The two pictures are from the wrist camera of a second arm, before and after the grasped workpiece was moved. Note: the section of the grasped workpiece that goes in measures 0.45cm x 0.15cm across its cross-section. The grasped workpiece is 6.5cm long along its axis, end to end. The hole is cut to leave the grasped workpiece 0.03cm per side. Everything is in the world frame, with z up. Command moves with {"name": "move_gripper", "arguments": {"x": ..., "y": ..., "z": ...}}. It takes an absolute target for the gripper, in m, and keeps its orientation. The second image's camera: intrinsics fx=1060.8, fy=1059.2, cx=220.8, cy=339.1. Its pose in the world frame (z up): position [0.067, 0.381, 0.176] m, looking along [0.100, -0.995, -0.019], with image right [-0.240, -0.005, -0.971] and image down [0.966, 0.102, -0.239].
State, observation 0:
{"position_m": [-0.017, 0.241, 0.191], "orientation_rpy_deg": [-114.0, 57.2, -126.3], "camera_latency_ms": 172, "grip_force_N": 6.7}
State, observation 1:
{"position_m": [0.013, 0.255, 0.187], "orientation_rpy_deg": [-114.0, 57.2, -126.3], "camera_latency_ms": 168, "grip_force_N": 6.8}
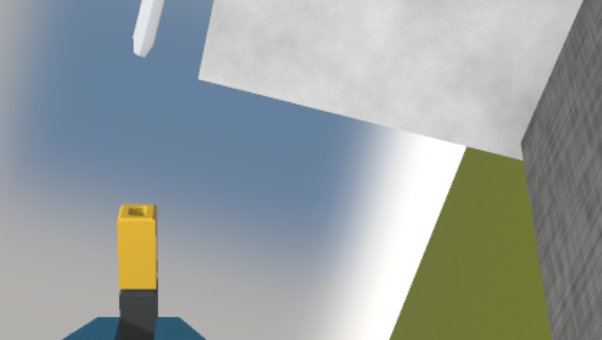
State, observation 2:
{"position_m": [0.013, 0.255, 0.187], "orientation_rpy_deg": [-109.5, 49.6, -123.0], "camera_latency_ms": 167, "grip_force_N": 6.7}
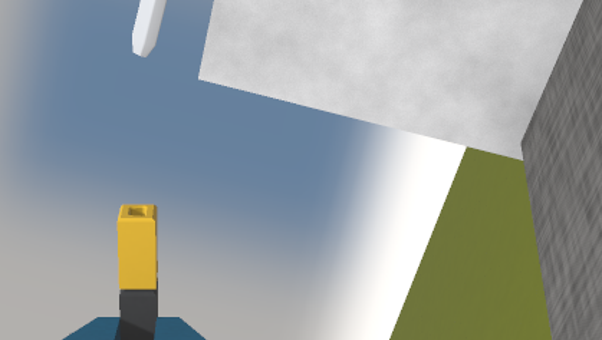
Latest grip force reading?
6.7 N
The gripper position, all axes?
[0.013, 0.255, 0.187]
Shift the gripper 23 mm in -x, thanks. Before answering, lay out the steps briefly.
Now at [0.013, 0.255, 0.187]
Move by [-0.023, 0.000, 0.000]
x: 0.013 - 0.023 = -0.010
y: 0.255 + 0.000 = 0.255
z: 0.187 + 0.000 = 0.187
=> {"name": "move_gripper", "arguments": {"x": -0.010, "y": 0.255, "z": 0.187}}
